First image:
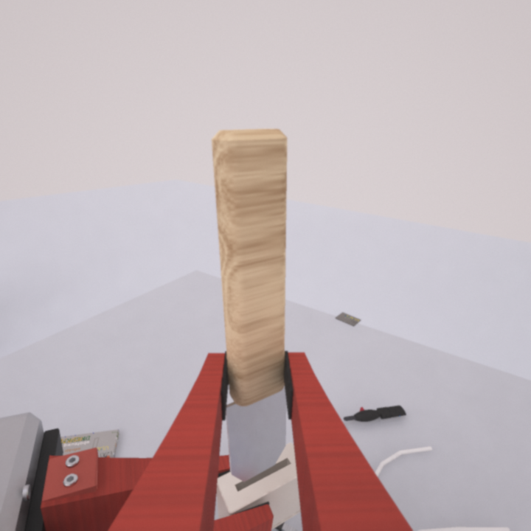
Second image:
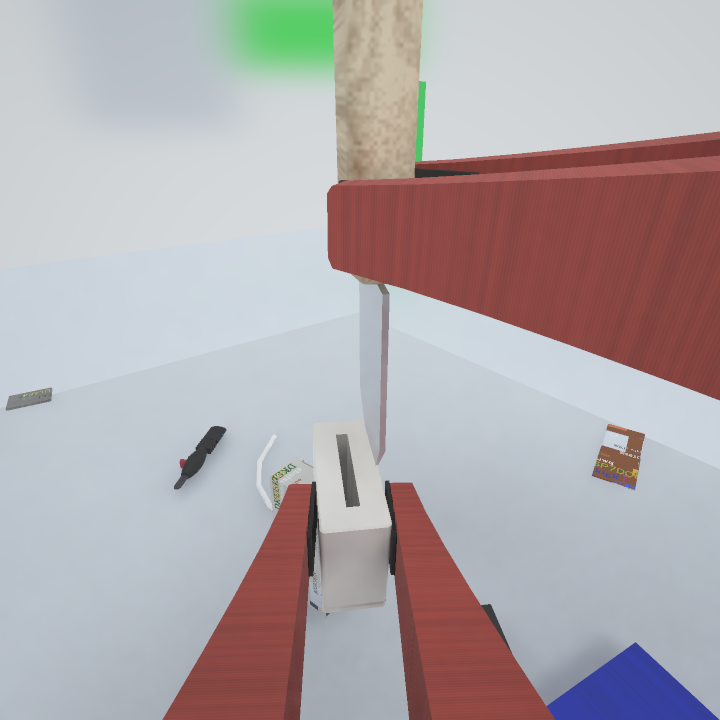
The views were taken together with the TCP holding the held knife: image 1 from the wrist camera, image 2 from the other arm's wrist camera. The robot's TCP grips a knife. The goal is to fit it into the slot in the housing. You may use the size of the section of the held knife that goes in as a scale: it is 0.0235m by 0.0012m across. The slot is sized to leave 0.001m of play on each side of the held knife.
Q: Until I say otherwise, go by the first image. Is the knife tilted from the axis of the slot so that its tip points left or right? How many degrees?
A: 2° right
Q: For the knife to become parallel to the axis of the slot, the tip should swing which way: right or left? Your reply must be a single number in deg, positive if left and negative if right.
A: 2
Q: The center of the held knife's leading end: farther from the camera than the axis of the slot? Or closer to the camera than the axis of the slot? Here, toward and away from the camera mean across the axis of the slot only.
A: closer
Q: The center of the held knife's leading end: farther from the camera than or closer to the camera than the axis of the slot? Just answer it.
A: closer
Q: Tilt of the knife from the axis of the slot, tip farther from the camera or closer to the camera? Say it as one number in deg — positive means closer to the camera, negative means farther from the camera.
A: 1
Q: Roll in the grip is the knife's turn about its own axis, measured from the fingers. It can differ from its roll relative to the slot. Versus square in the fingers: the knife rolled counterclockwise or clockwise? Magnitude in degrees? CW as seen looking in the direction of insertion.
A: 28° counterclockwise
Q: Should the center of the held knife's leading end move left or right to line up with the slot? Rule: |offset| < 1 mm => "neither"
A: right
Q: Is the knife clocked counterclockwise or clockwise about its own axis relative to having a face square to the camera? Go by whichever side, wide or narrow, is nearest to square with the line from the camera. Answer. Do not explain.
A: counterclockwise
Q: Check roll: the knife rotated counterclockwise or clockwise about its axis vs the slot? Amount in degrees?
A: 1° counterclockwise
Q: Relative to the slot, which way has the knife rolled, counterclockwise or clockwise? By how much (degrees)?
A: 1° counterclockwise
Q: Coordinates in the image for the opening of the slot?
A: (263, 473)
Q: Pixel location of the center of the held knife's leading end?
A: (259, 472)
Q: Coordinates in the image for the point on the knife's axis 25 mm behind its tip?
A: (258, 426)
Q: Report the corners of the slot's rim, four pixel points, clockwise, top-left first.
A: (234, 484), (287, 457), (291, 463), (237, 491)
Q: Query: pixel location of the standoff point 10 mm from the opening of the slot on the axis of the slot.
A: (264, 457)
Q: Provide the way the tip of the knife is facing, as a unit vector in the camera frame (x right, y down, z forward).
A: [0.01, 0.92, 0.40]
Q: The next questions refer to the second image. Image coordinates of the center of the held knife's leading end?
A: (371, 443)
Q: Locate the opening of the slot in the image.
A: (346, 466)
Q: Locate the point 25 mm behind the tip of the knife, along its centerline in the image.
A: (371, 346)
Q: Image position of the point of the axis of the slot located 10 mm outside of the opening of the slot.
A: (347, 434)
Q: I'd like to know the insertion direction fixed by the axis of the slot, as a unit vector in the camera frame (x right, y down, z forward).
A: [-0.02, 0.87, 0.49]
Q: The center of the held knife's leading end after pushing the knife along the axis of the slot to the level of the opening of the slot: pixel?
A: (369, 479)
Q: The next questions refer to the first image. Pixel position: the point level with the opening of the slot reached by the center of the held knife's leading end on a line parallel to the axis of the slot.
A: (259, 489)
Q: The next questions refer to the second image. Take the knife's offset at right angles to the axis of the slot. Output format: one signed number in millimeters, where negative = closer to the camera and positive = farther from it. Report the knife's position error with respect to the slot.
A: -4.0
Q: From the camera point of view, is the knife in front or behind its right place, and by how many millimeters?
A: In front, 4.0 mm
